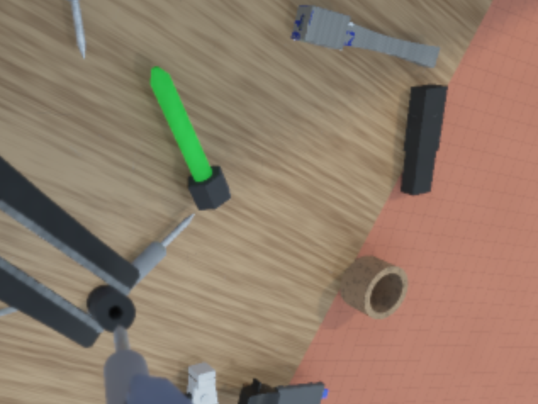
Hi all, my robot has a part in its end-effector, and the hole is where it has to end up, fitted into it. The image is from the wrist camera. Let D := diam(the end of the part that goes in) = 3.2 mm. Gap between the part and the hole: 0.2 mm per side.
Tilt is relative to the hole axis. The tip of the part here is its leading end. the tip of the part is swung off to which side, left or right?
right
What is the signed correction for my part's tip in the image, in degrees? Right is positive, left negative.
-4°
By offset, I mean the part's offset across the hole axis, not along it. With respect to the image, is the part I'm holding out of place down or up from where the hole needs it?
down
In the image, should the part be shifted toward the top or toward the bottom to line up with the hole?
Toward the top
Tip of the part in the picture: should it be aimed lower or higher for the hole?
lower
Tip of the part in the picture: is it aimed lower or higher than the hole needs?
higher
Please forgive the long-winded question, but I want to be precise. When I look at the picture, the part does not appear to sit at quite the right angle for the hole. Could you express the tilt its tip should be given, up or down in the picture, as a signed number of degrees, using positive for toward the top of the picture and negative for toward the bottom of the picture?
-15°
